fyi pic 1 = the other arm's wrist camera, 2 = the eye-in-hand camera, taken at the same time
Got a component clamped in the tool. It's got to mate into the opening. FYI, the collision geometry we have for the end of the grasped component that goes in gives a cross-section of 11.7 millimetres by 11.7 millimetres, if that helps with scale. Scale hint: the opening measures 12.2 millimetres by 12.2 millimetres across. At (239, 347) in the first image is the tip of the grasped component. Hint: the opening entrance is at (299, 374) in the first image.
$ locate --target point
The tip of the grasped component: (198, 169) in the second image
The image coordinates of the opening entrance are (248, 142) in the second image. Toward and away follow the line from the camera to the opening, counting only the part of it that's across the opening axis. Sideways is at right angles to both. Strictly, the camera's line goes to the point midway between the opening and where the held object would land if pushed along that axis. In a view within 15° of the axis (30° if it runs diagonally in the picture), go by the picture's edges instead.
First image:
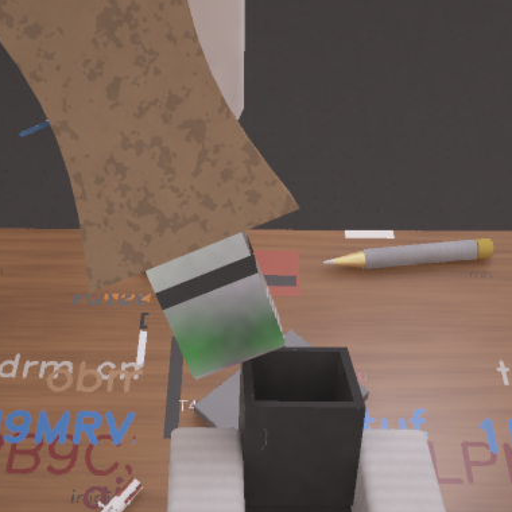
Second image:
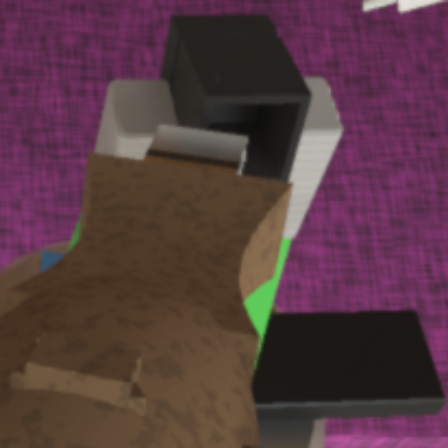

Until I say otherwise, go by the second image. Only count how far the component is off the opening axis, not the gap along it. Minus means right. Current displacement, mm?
7.5 mm
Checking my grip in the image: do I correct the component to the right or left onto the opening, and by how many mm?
Right, 7.5 mm
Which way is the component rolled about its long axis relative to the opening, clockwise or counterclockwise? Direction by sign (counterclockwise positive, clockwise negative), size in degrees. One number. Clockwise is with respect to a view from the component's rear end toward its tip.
2
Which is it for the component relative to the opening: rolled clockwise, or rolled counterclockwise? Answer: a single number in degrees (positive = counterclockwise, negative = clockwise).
2
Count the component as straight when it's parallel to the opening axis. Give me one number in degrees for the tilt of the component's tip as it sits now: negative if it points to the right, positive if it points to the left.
-15°
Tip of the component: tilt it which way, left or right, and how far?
15° to the left
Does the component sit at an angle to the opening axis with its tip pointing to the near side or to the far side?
far side
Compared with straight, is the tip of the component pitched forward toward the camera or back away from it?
The tip is pitched back away from the camera.
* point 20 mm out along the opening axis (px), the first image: (310, 229)
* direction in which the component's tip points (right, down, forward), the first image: [0.38, 0.88, 0.29]
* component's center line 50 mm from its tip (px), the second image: (127, 355)
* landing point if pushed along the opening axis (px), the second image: (190, 150)
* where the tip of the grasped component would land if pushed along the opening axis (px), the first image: (238, 379)
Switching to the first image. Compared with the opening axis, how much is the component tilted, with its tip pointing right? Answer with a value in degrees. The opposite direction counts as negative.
24
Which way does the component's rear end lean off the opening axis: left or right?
left
